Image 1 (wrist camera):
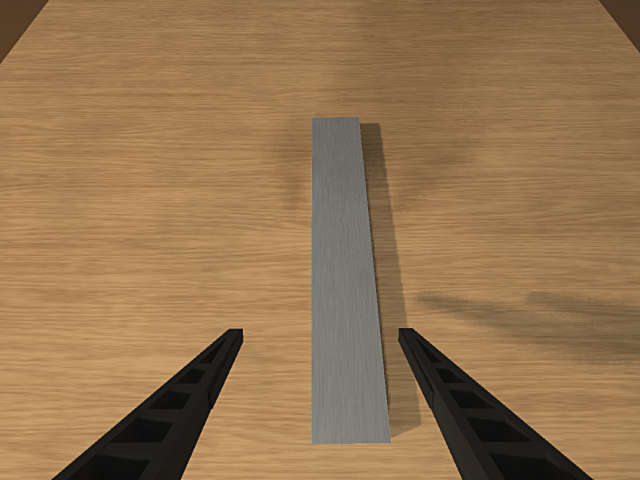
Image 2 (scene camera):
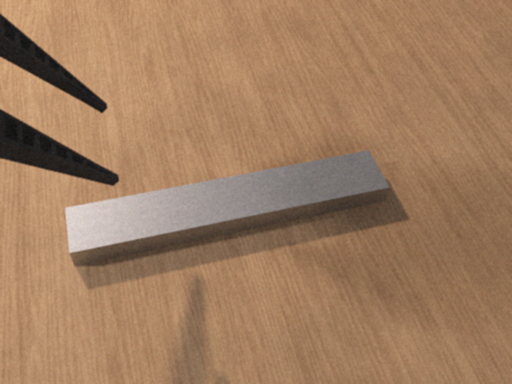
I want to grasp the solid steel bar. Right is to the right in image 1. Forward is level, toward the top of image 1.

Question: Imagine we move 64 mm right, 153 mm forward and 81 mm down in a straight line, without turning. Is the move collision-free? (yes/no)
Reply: no
